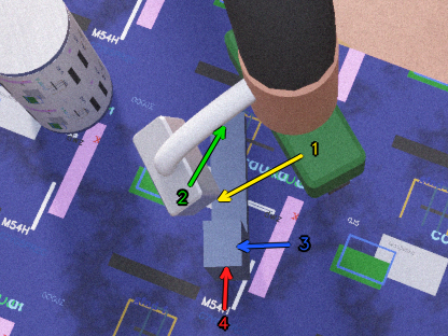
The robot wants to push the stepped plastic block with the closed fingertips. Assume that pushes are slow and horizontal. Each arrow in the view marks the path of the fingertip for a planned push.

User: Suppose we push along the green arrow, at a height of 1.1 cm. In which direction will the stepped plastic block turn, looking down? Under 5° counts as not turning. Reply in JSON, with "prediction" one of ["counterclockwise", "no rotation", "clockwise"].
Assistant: {"prediction": "clockwise"}
